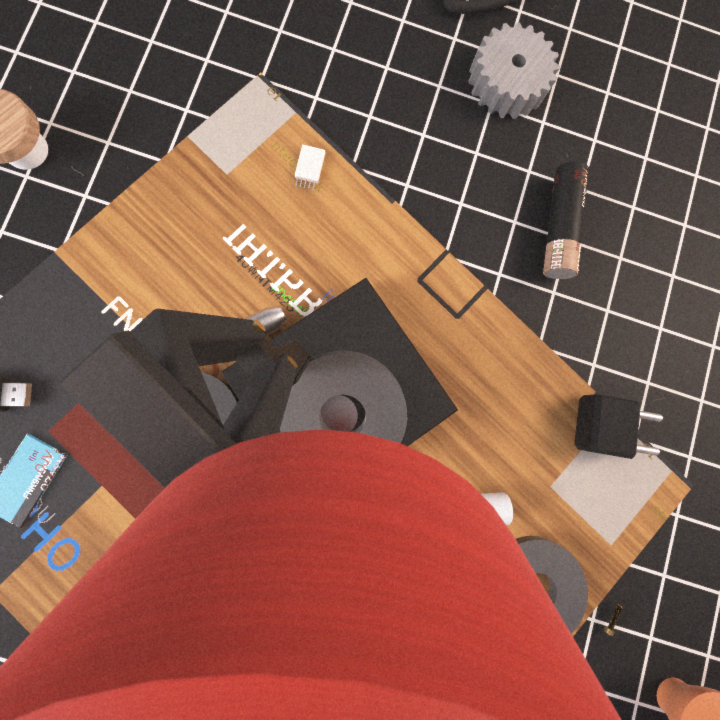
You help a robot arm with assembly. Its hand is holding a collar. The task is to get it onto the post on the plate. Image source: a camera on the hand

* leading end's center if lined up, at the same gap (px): [336, 416]
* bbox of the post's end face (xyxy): [315, 394, 357, 436]
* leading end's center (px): [343, 411]
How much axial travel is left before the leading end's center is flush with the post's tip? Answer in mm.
Hard to tell from nearly end-on: probably 0 to 18 mm. A side view would help.
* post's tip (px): [336, 415]
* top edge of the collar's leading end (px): [342, 350]
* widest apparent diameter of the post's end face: 42 px
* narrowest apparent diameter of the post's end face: 41 px
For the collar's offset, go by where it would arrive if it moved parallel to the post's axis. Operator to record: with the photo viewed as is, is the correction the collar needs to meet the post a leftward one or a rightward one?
Leftward
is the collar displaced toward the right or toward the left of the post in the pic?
toward the right
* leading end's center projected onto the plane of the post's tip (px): [342, 411]
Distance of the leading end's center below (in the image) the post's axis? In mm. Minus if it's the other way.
-2
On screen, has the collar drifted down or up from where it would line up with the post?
Up
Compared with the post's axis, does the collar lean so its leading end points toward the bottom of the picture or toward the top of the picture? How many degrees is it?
up, 18°
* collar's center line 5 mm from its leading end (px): [342, 415]
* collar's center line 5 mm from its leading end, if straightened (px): [343, 411]
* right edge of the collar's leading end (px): [405, 412]
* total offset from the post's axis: 3 mm
